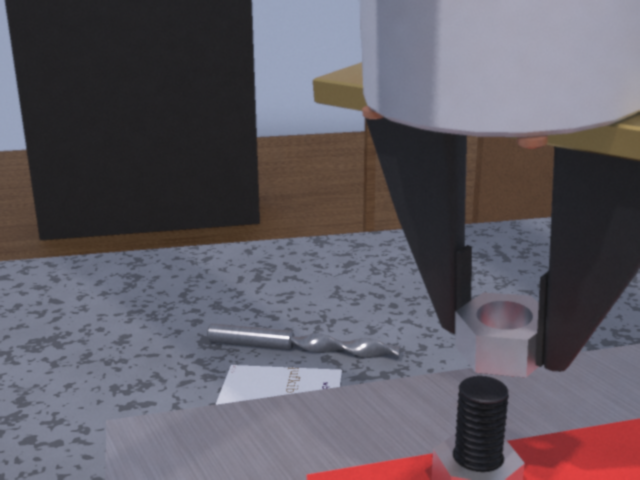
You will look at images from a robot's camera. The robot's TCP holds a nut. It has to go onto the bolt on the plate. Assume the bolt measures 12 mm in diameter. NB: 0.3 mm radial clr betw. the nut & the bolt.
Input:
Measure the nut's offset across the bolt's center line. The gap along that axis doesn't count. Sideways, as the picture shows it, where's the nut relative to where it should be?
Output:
Too far right
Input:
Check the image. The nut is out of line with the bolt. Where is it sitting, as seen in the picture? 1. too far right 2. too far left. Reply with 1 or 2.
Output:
1
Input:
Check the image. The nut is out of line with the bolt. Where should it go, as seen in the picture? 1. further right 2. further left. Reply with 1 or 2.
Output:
2
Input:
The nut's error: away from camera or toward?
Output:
Away from the camera.
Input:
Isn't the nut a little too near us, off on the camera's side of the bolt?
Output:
No
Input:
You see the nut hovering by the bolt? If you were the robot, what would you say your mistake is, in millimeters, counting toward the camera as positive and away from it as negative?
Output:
-2.2 mm
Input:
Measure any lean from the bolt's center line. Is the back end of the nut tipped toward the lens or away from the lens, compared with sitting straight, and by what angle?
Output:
Toward the lens, 5°
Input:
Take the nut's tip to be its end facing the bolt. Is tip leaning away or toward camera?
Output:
away
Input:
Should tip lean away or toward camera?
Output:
toward
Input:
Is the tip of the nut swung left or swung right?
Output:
It's swung right.
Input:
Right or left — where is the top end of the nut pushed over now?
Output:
It is pushed over to the left.
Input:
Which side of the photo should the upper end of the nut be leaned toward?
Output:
The right.
